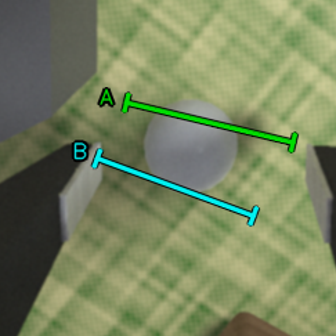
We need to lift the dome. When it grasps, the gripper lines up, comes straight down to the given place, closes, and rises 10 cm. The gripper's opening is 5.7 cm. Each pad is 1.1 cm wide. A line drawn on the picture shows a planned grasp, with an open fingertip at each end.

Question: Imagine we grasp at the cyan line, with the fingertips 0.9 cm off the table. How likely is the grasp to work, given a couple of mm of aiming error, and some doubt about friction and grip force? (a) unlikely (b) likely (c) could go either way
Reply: a
